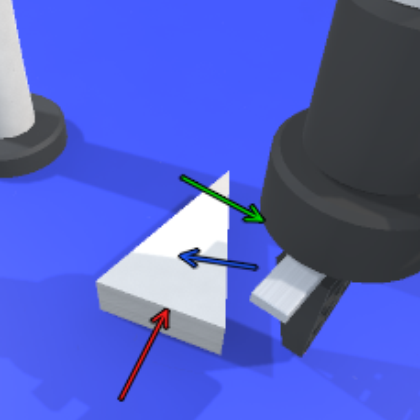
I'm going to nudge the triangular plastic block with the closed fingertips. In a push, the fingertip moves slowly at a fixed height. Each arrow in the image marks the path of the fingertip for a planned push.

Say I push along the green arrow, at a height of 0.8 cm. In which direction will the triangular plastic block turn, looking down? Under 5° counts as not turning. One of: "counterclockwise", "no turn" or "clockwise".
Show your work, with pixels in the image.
The push goes from (182, 177) to (261, 219).
In the image, it goes mostly right.
The center of mass is at (184, 267). Projected to the push's height, it's at (184, 273).
The push's line passes above the center of mass.
Pushing right, above the center of mass, turns it clockwise.
Answer: clockwise
